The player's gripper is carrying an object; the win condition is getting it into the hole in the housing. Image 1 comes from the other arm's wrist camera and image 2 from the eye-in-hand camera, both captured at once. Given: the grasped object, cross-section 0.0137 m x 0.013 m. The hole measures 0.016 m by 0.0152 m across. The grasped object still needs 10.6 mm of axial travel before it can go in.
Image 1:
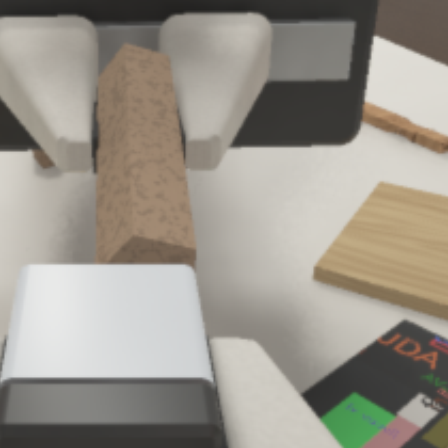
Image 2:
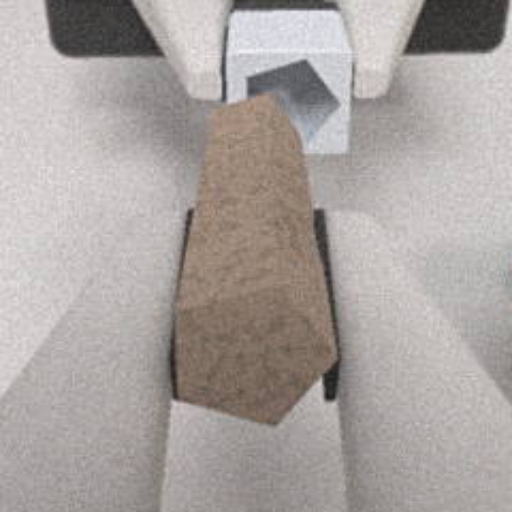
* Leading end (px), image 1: (150, 273)
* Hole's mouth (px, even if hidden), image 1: (106, 327)
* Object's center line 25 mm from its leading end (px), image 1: (142, 159)
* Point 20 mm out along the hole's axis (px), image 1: (106, 234)
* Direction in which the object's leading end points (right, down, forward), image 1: [0.00, 0.65, -0.76]
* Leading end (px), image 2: (252, 136)
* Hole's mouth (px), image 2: (288, 104)
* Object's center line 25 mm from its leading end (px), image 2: (251, 213)
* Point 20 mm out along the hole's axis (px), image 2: (294, 171)
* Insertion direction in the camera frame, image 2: [0.00, -0.45, 0.89]
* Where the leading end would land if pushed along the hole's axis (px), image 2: (253, 104)
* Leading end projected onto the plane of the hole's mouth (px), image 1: (154, 326)
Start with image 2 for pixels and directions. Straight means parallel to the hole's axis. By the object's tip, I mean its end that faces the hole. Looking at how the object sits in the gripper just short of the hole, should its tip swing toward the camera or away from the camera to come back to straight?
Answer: Its tip should swing 8.9° toward the camera.
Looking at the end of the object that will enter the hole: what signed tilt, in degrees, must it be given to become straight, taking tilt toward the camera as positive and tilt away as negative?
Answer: 8.9°
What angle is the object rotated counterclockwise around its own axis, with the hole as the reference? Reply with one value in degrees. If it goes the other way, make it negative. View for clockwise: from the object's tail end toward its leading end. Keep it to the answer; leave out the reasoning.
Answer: -1.0
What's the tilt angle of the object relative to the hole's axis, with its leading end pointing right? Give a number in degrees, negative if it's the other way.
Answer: -0.4
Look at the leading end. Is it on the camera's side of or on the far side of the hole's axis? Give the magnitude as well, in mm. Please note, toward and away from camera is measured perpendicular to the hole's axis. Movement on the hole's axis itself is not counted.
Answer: 0 mm
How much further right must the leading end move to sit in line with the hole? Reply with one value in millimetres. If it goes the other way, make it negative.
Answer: +6
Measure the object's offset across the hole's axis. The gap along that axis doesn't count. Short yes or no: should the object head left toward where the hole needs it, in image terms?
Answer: No
